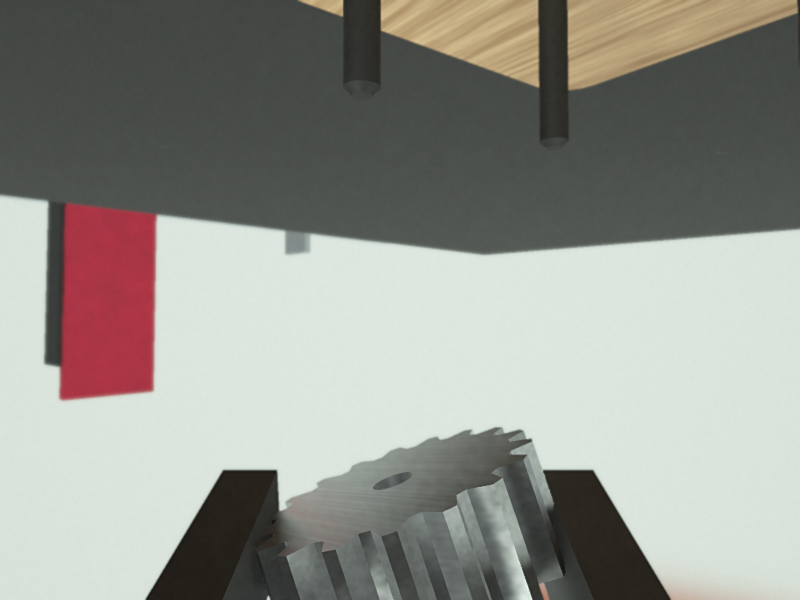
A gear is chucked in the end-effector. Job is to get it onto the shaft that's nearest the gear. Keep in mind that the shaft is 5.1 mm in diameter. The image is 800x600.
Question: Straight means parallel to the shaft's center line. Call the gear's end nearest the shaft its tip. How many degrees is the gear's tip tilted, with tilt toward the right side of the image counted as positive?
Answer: -19°
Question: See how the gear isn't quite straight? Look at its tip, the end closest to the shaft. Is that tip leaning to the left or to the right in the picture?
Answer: Left
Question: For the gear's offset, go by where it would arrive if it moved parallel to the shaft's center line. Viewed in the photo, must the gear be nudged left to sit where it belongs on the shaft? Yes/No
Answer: Yes
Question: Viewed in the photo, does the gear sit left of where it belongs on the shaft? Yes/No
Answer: No
